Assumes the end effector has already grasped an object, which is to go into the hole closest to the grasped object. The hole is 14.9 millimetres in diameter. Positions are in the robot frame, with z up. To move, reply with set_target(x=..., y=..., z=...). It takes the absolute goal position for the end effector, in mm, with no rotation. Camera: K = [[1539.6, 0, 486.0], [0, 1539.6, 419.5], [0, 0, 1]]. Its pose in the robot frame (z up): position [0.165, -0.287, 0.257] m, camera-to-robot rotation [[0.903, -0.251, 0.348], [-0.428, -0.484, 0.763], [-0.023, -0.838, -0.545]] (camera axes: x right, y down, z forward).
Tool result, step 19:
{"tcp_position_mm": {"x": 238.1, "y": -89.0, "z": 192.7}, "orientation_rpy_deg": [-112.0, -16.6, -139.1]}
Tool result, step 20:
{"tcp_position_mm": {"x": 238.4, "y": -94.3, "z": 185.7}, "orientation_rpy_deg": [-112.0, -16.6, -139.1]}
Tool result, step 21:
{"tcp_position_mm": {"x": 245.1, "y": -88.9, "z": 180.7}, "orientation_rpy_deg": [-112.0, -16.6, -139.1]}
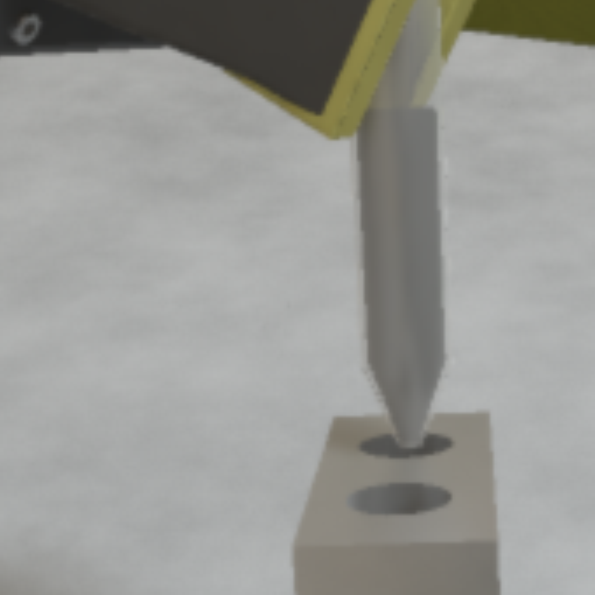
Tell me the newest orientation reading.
[-112.0, -16.6, -139.1]
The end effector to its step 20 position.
set_target(x=238.4, y=-94.3, z=185.7)
